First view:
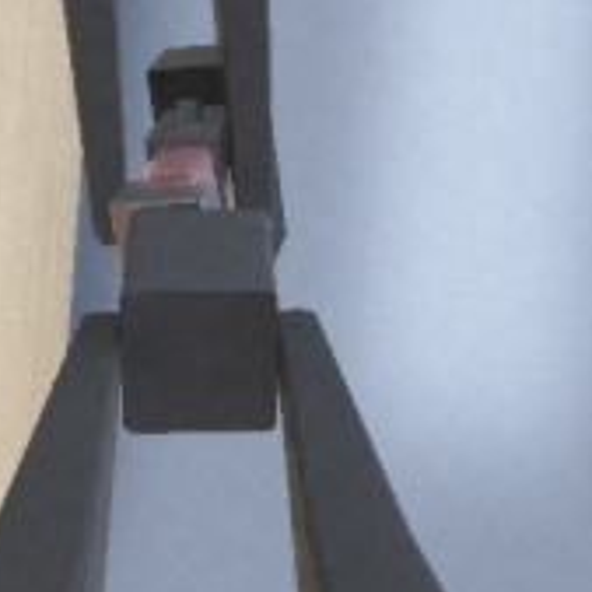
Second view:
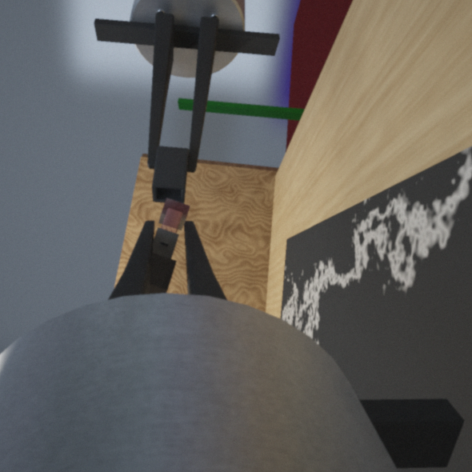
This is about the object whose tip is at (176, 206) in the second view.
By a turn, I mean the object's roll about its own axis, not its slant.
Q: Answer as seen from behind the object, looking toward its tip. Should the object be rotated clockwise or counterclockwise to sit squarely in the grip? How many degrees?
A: counterclockwise, 7.4°
